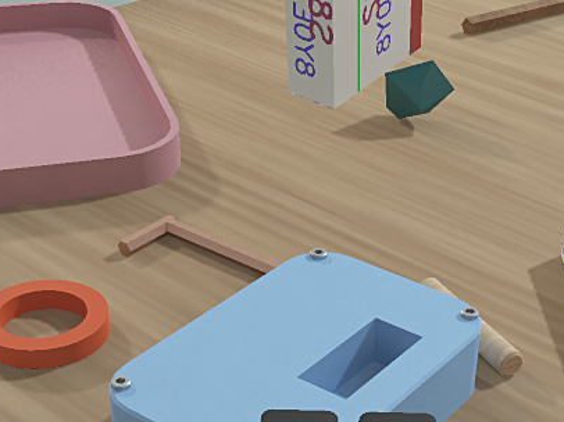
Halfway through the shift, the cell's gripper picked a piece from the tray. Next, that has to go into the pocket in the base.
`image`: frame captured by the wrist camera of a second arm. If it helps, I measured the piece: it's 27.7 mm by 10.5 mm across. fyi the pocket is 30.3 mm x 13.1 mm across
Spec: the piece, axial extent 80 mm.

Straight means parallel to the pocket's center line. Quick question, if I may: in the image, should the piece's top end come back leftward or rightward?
It should come back 2.0° rightward.
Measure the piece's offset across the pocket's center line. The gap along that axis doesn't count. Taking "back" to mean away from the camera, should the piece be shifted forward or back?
forward
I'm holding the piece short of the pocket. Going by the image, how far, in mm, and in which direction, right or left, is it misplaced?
4 mm, left
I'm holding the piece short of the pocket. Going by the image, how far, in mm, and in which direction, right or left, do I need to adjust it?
4 mm, right
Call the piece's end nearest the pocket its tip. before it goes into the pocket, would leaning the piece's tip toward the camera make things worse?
no
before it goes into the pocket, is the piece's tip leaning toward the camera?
no
